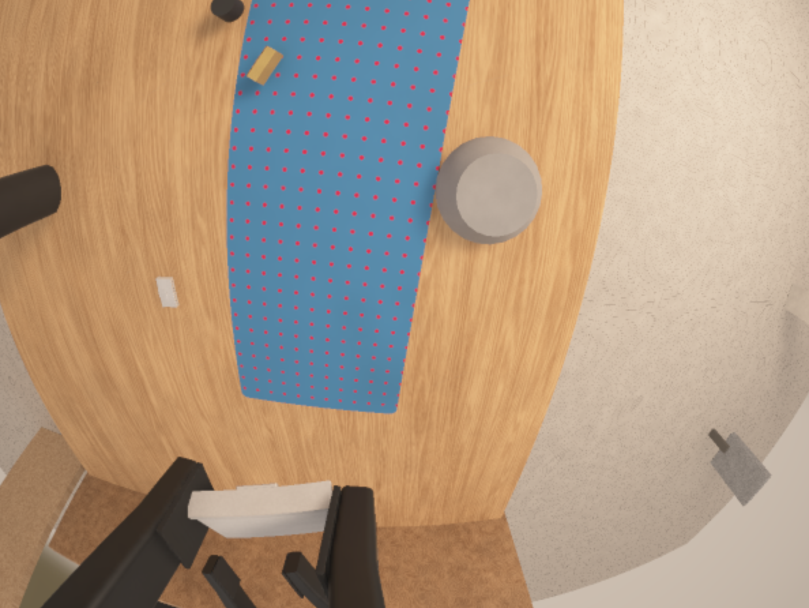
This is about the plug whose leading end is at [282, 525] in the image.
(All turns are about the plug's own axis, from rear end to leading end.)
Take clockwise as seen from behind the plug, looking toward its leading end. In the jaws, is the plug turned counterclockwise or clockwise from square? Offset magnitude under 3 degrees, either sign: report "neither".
counterclockwise
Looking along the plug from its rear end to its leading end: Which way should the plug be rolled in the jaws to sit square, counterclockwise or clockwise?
clockwise
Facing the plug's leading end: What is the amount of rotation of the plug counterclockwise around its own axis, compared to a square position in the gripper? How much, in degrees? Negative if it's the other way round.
-15
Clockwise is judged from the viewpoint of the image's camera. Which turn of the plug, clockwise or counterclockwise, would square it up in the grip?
clockwise
